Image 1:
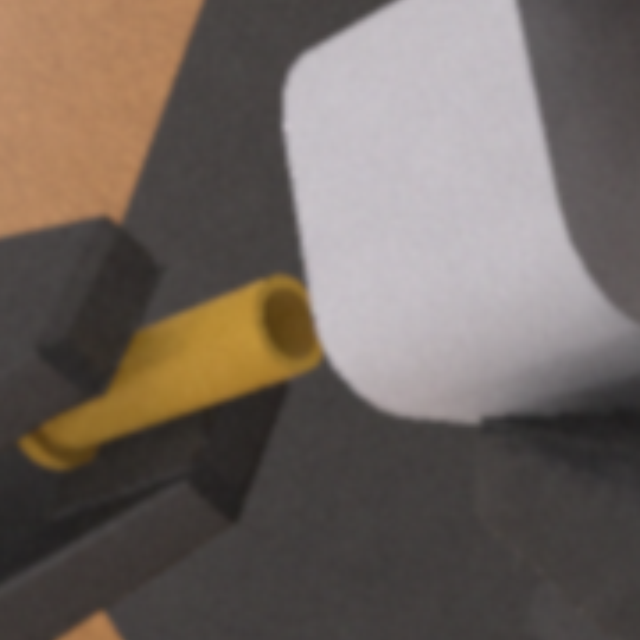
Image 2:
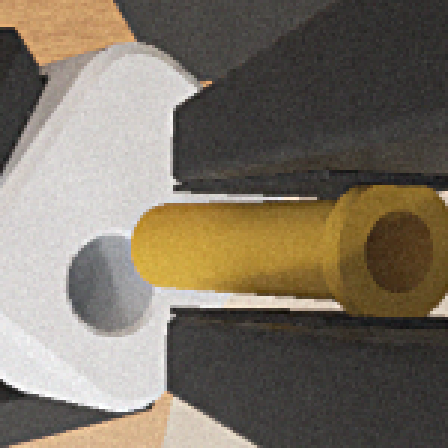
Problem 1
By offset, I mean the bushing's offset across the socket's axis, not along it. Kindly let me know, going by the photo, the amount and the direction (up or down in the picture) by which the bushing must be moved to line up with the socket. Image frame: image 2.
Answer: Down, 3.7 mm
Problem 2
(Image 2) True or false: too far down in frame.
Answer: False
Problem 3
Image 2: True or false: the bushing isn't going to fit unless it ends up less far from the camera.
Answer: False
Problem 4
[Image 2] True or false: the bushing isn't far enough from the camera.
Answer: True
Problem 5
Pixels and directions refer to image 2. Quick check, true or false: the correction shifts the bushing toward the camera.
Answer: False
